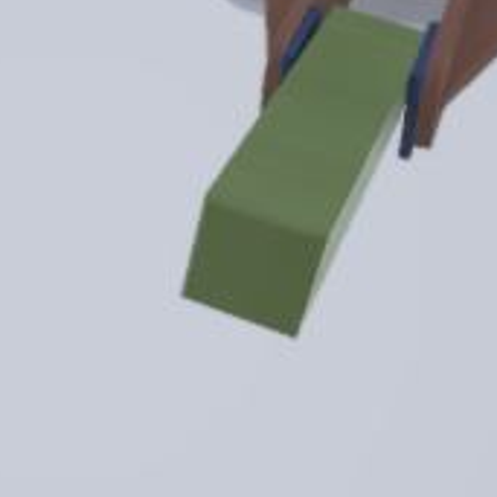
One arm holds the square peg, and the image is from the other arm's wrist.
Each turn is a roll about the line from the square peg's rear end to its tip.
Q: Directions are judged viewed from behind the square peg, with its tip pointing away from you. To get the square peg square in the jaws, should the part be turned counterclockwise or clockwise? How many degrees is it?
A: Clockwise, 9.0°
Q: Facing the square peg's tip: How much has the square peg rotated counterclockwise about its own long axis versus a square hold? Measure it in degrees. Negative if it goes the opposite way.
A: -9.0
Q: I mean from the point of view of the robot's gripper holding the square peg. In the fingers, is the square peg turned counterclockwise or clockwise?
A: Counterclockwise
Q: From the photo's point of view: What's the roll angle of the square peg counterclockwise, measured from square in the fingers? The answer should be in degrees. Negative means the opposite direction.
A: -9.0
